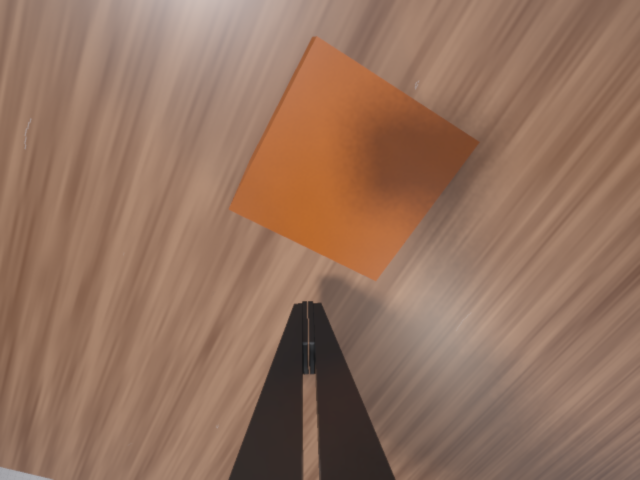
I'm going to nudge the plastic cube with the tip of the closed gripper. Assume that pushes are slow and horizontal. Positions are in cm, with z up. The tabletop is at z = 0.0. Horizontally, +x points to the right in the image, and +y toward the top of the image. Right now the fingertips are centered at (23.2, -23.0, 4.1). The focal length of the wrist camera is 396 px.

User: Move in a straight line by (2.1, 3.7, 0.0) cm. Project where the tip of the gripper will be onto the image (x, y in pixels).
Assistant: (366, 230)

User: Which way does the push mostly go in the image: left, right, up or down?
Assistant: up

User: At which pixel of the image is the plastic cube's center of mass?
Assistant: (342, 153)

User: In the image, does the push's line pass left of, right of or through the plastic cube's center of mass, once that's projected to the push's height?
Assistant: Right of it

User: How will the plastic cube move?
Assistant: It slides, and turns counterclockwise by about 20° (seen from above).
